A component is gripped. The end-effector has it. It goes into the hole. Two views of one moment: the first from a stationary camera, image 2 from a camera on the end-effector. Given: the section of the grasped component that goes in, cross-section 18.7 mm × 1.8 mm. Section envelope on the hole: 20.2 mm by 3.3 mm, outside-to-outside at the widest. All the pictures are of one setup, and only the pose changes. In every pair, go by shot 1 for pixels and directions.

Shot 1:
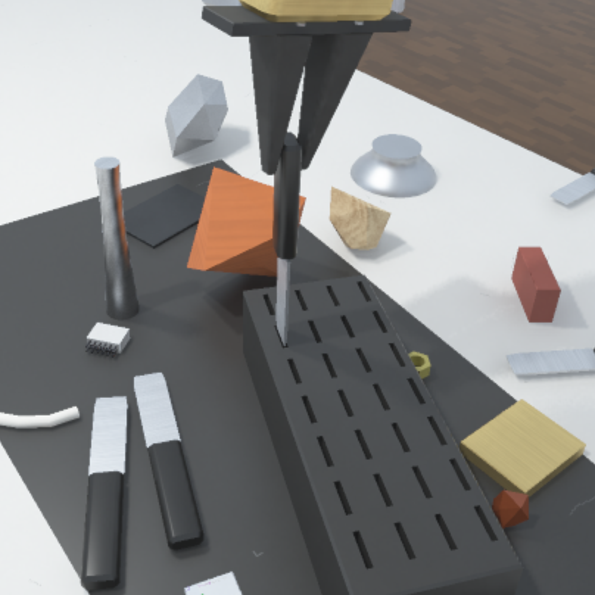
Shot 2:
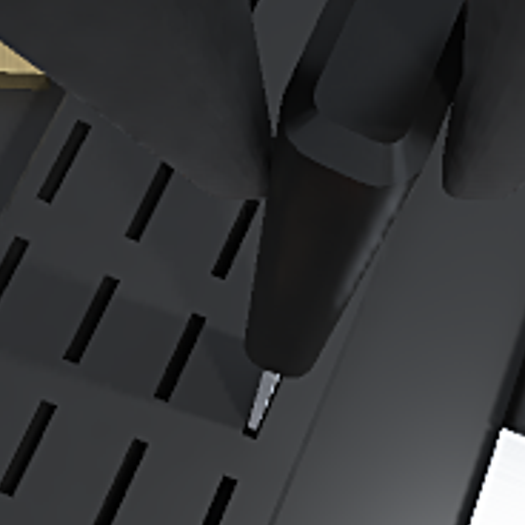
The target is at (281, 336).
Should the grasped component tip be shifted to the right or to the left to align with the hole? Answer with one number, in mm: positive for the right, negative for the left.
0.0

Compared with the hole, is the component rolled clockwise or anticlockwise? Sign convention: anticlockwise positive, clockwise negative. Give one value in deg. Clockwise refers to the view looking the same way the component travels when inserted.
0

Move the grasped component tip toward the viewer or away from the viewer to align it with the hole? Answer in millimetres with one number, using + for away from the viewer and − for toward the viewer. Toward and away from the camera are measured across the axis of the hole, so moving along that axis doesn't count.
0.2

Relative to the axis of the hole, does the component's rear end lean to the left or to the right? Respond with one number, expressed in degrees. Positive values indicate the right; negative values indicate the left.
0

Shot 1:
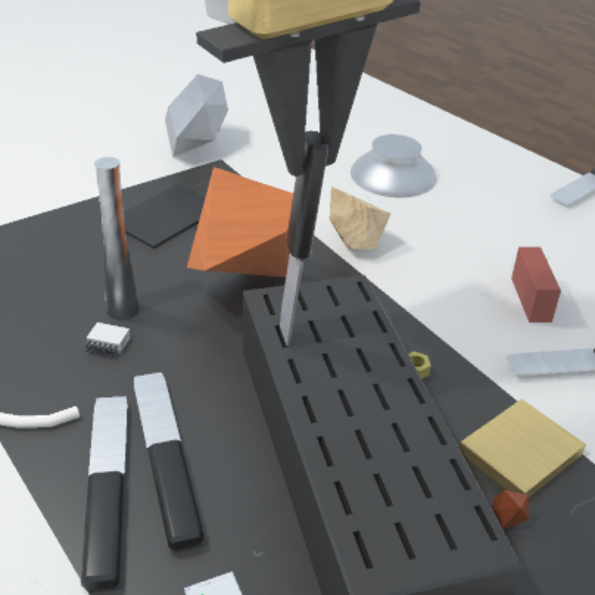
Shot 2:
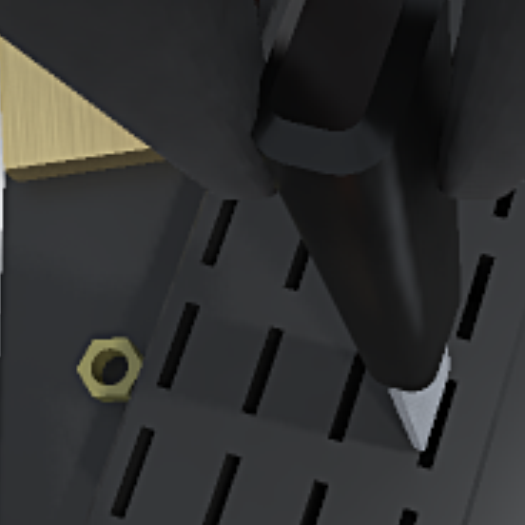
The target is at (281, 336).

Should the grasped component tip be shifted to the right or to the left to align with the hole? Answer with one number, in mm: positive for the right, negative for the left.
-1.7

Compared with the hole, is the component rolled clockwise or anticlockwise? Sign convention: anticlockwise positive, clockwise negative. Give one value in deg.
-1

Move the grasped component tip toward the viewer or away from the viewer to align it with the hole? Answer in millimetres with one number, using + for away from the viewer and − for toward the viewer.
1.1

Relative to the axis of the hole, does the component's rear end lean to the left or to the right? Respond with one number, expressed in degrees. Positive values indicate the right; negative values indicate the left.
5

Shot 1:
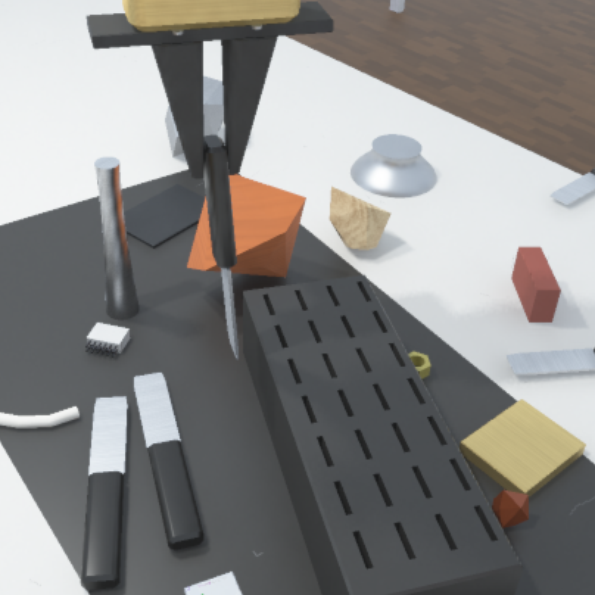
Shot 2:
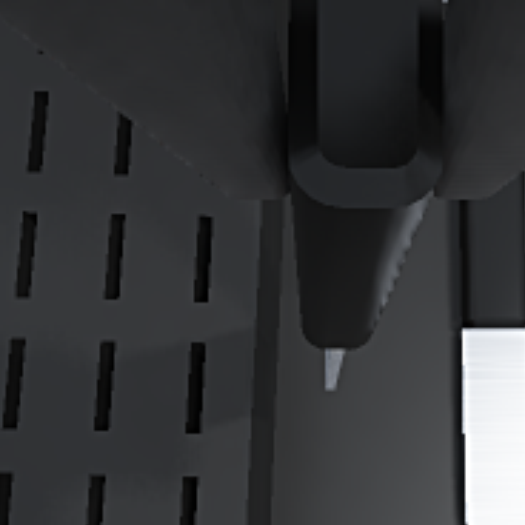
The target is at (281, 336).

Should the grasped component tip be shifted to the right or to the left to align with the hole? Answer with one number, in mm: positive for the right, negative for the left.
26.4

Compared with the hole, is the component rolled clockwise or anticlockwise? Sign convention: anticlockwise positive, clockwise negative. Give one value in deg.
1

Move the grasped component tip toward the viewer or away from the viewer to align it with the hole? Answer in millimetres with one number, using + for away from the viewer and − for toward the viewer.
15.2

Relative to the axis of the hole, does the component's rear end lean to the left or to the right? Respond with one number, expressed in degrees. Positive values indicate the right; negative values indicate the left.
-4

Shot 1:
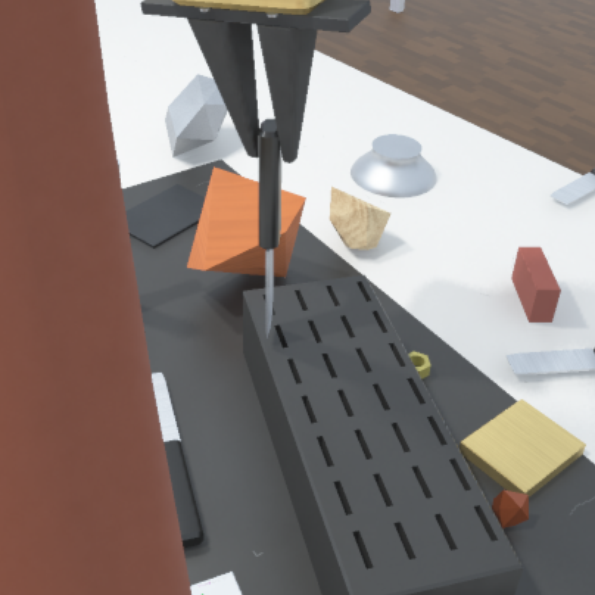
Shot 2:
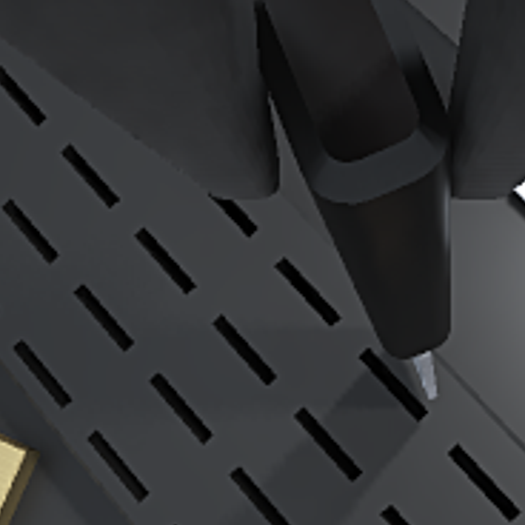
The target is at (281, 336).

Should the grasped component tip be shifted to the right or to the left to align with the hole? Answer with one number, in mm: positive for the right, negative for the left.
7.0

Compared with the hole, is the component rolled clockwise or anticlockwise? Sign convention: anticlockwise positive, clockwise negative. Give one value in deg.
-20

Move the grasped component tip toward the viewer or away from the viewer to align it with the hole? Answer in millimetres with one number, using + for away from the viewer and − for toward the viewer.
0.6

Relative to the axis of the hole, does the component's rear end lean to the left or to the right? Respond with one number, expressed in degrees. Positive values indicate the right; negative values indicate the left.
-1
